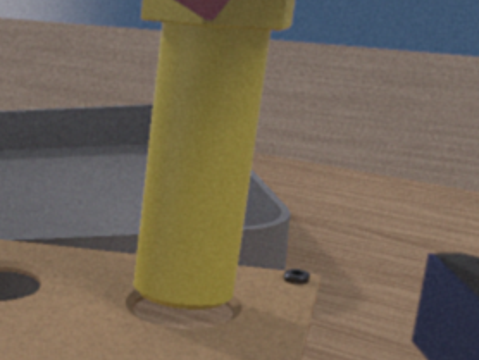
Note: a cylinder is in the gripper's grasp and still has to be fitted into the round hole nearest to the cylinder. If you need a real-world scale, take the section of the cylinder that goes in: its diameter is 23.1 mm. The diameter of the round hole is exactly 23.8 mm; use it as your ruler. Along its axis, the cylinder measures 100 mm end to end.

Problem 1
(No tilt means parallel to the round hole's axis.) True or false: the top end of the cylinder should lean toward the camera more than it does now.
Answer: True

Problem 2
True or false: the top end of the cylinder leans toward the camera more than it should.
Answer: False

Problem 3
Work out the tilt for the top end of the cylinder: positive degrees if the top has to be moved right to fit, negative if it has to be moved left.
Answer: -4.3°

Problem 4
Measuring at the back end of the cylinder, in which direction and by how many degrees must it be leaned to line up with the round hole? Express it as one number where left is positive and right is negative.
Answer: +4.3°

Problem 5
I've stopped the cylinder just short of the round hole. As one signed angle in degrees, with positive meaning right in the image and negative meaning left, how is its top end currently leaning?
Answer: 4.3°

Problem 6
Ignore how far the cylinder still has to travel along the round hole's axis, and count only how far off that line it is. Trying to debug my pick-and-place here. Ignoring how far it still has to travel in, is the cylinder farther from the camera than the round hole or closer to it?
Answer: Closer

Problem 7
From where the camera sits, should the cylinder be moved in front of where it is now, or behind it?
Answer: behind
